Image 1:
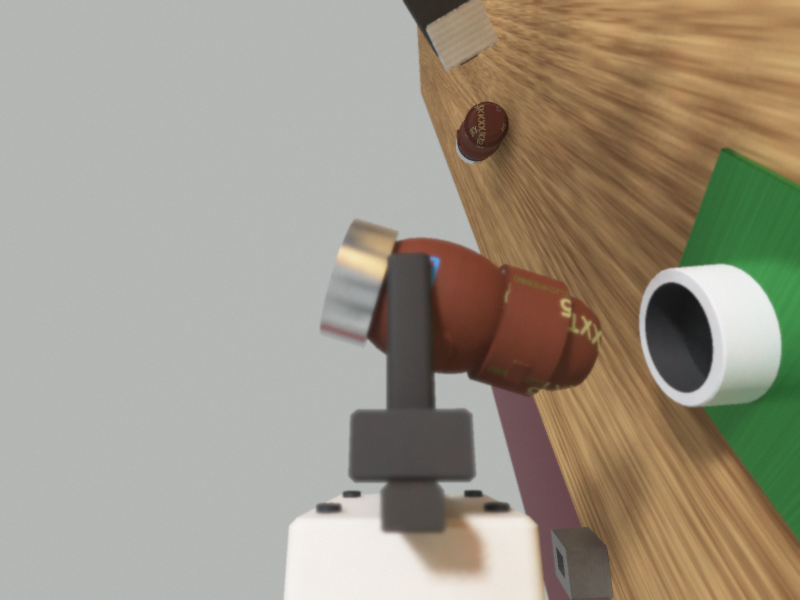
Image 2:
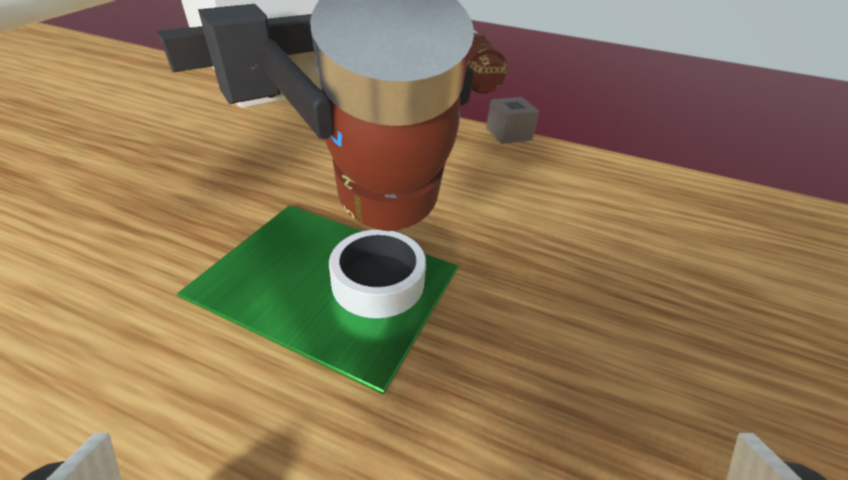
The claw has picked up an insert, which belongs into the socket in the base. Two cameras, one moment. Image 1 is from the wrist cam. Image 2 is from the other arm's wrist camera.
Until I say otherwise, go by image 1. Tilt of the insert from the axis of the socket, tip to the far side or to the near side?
far side

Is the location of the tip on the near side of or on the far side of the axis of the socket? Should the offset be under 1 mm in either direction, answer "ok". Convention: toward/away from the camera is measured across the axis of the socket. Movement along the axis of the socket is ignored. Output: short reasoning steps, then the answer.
Image 1: tip at [579, 349], socket at [674, 336]
Image 2: tip at [388, 204], socket at [378, 259]
Let g be the gap along the axis, d the offset away from image 1's camera, and s the offset downward in image 1
s ≈ 1.3 mm
In image 1 it looks 22.1 mm out along the axis: 0.87 g + 0.5 d = 22.1
In image 2 it looks 3.6 mm across the axis (right is positive): 0.96 d - 0.27 s = 3.6
Solving: g = 23.0 mm, d = 4.1 mm
=> far side

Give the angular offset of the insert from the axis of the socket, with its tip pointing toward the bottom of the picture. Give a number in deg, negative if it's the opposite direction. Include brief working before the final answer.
Tip at [579, 349]
50 mm back along its center line: [403, 296]
If it were straight, that would be at [395, 364]
The difference has a component of 66.3 px toward the top of the picture
At about 3.68 px/mm, that's 66.3 / 3.68 = 18.0 mm
Its back end leans asin(18.0 / 50) = 21° that way, so its tip points toward the bottom of the picture
=> 21

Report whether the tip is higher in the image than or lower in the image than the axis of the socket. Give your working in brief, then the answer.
Tip at [579, 349], socket at [674, 336]
Gap along the axis ≈ 23.2 mm
Pushed straight in, it lands at [666, 342]
Its miss has a component of 5.0 px toward the bottom of the picture
Scale that way ≈ 3.83 px/mm
Offset = 5.0 / 3.83 = 1.3 mm
=> lower
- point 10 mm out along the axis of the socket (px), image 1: [635, 340]
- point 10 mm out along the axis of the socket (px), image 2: [377, 238]
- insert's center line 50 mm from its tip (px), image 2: [391, 91]
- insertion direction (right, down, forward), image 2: [-0.06, 0.76, 0.64]
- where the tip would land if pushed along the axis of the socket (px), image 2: [387, 254]

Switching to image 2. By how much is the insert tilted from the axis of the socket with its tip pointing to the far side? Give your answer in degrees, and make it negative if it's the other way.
22
